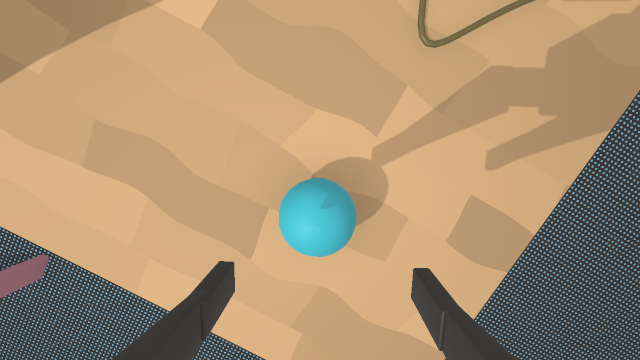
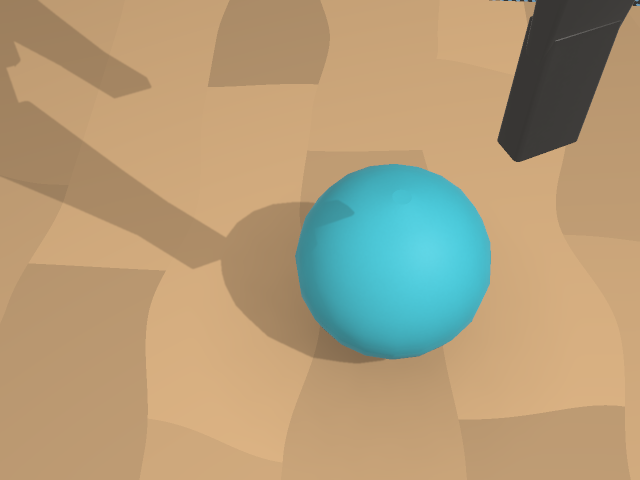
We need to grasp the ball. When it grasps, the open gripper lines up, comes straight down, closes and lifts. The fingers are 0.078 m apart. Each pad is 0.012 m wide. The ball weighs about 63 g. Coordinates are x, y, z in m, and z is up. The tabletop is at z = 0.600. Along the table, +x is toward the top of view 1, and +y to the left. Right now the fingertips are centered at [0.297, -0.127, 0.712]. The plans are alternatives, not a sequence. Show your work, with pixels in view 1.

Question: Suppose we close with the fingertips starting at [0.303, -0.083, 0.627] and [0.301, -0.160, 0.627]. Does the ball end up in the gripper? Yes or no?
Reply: Open fingertips: [266, 212] and [368, 215]
Their height above the table: 0.027 m
Way in: clear.
The fingers overlap it by 0.032 m from their tips.
Width at the pads: 0.058 m
Once gripped, the pads press on it head-on.
Weight: about 63 g
Center of mass: [317, 216], 0.001 m horizontally from the middle of where it's gripped
The pads can hold that.
Answer: Yes

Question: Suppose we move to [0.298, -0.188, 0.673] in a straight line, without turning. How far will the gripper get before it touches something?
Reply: Path of the gripper's tip: [322, 279] to [427, 244]
Height above the table: 0.112 m to 0.073 m
Nothing is in the way.
Answer: All the way

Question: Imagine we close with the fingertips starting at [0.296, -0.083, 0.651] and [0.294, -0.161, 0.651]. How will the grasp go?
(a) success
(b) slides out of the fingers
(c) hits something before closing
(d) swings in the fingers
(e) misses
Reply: Open fingertips: [259, 232] and [375, 236]
Their height above the table: 0.051 m
Way in: clear.
The fingers overlap it by 0.007 m from their tips.
They meet a corner or a slope.
That's too steep for friction to hold.
Answer: b
